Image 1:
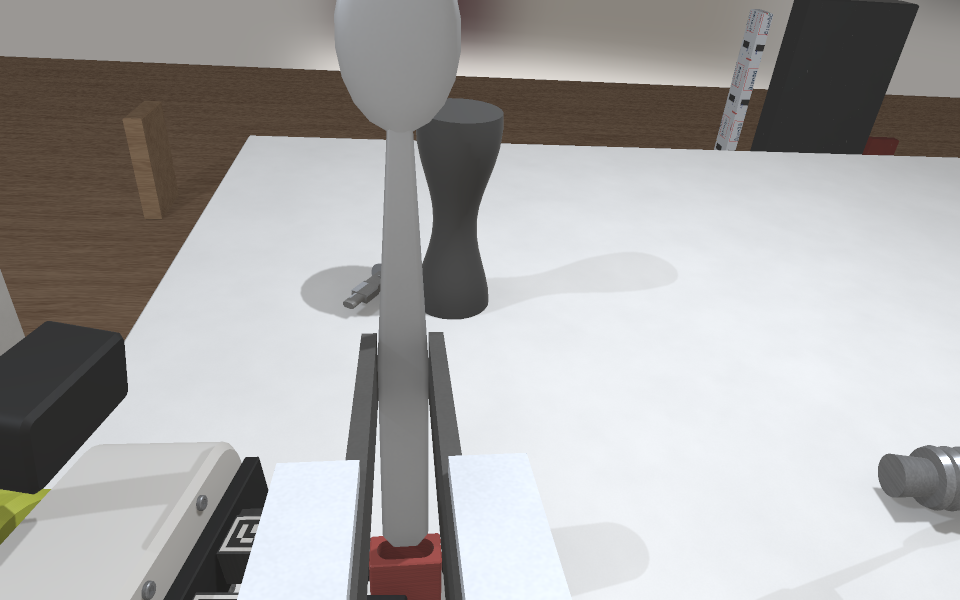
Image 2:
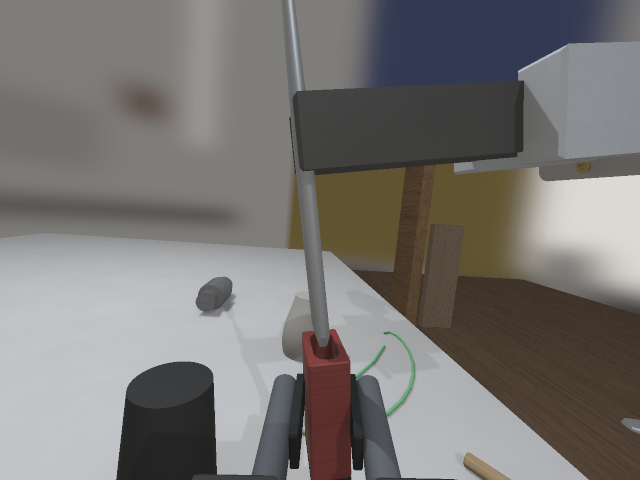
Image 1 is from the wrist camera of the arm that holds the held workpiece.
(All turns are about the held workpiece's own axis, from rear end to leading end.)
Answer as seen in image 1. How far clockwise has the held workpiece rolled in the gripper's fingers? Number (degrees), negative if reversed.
0
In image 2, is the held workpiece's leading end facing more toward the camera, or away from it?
Away
